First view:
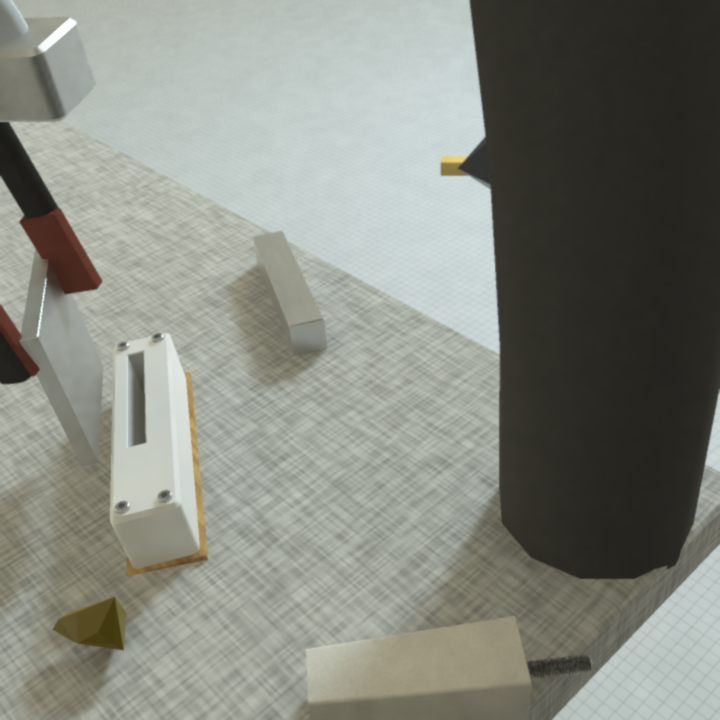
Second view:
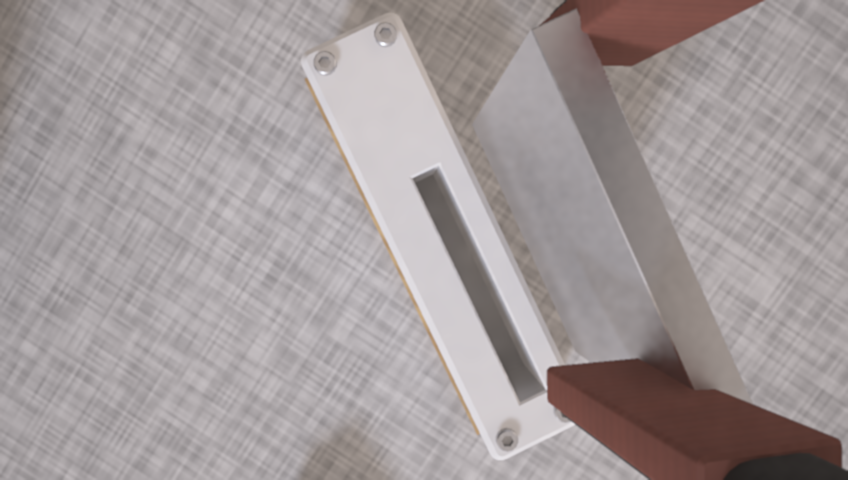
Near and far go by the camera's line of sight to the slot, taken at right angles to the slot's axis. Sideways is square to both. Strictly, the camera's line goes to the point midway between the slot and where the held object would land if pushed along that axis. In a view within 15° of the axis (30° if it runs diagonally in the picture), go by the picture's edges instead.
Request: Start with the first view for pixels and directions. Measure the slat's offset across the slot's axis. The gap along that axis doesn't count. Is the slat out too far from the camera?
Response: No
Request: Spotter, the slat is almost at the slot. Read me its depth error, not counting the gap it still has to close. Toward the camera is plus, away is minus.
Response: +1.0 mm
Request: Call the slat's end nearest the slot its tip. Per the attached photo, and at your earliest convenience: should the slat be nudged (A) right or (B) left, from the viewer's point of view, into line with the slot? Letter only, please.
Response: A
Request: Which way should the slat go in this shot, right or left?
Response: It should go right.
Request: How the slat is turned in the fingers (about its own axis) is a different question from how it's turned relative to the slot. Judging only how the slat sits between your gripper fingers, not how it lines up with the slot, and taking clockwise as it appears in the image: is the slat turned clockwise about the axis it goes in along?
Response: No
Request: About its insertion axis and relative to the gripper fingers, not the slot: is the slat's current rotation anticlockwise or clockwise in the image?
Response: anticlockwise
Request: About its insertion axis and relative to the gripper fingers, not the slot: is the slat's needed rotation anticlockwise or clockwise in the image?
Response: clockwise
